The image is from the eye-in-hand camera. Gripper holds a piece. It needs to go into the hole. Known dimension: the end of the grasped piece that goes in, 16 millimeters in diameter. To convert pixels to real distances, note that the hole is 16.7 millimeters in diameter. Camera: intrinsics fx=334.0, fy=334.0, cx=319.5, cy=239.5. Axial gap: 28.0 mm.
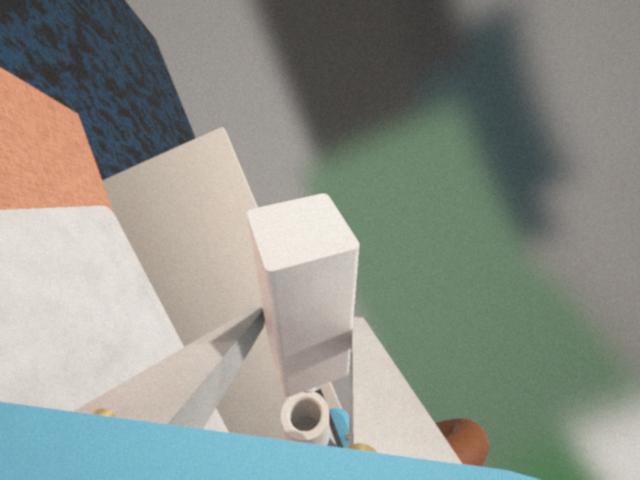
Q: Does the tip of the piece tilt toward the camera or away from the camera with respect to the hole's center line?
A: away
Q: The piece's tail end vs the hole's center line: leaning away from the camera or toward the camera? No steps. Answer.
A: toward
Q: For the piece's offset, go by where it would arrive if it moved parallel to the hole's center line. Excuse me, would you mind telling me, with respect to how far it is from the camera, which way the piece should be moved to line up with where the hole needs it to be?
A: Nearer the camera
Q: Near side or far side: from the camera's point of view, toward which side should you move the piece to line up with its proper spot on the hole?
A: Near side
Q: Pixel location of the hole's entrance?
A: x=305, y=413
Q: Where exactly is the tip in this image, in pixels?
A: x=308, y=377
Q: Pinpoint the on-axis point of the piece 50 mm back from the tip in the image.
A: x=305, y=319
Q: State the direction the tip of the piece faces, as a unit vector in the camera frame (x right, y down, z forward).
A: [0.00, 0.72, 0.69]
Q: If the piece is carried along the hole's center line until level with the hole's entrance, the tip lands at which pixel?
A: x=310, y=405
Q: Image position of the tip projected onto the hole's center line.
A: x=302, y=386
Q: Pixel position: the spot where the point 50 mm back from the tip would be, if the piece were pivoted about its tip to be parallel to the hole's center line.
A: x=302, y=308
